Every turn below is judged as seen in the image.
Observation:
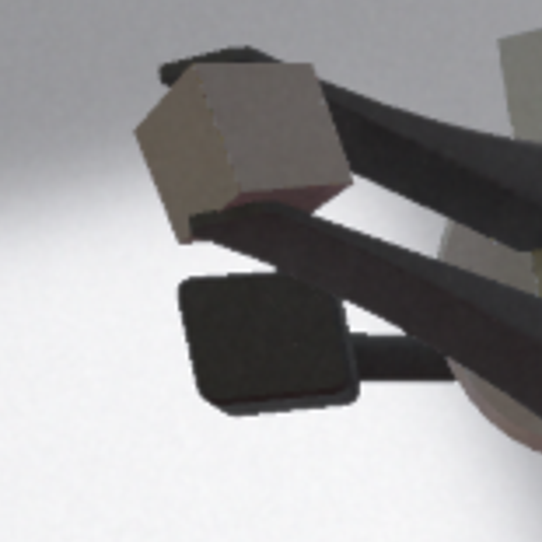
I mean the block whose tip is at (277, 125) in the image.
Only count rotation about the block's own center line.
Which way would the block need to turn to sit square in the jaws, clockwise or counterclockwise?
Clockwise
